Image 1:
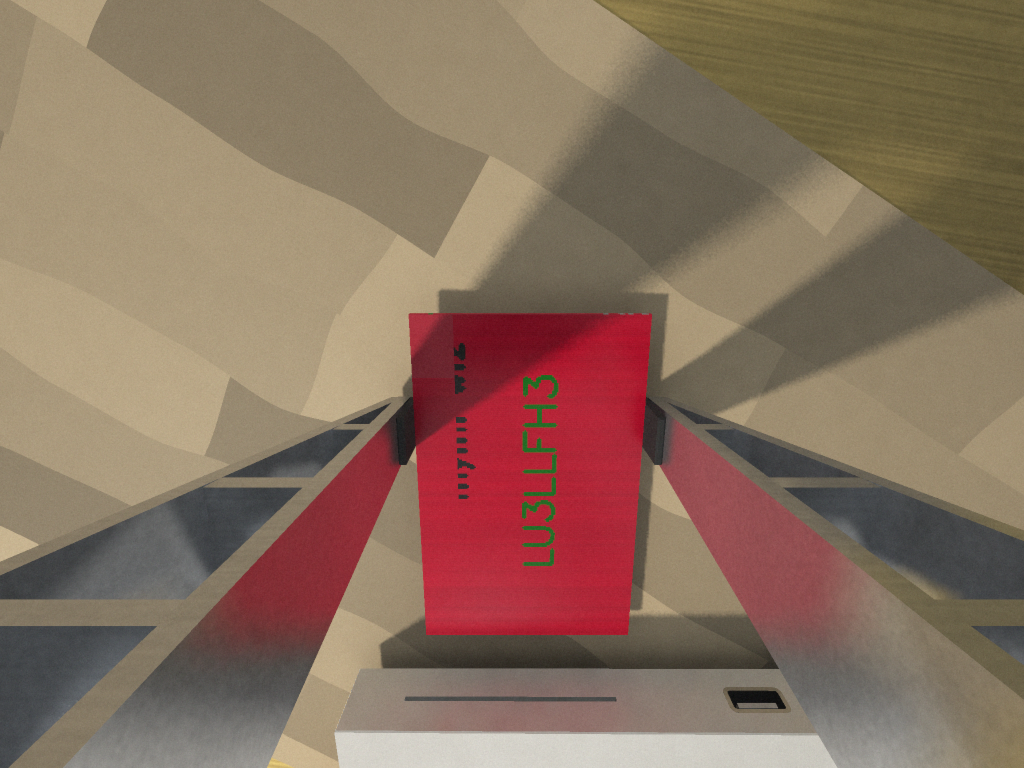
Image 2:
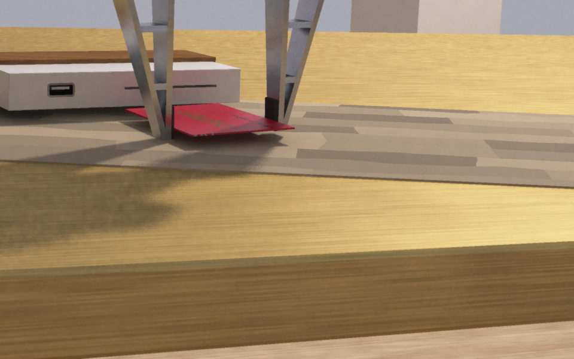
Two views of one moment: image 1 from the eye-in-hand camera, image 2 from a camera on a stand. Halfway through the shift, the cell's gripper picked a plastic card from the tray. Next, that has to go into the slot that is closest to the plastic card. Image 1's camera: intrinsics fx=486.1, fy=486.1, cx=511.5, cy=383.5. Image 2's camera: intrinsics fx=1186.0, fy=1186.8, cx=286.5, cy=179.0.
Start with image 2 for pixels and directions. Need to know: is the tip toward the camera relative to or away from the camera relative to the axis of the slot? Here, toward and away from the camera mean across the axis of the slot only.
toward
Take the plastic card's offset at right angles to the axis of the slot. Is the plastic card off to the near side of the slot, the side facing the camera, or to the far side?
near
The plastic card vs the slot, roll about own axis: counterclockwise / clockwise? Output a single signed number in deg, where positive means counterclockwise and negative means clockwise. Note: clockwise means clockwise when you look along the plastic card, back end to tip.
2
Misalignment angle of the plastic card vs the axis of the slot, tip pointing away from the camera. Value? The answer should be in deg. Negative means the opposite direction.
1
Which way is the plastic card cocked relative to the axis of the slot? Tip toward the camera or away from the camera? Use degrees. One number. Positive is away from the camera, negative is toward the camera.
1
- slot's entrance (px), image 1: [509, 698]
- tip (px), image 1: [527, 634]
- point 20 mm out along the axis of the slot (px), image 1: [507, 634]
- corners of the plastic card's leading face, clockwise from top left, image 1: [432, 633], [622, 633], [622, 635], [431, 635]
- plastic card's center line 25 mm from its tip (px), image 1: [527, 553]
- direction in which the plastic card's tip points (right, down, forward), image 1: [0.00, 0.97, 0.26]
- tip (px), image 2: [172, 106]
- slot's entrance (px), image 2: [171, 86]
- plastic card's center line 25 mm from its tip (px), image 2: [191, 113]
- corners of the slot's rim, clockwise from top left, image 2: [126, 86], [214, 84], [214, 86], [126, 89]
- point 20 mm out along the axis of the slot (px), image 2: [187, 91]
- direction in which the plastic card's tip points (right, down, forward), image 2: [-0.48, -0.19, 0.86]
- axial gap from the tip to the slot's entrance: 11.7 mm
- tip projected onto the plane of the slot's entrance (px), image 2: [163, 103]
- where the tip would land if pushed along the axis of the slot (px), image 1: [527, 670]
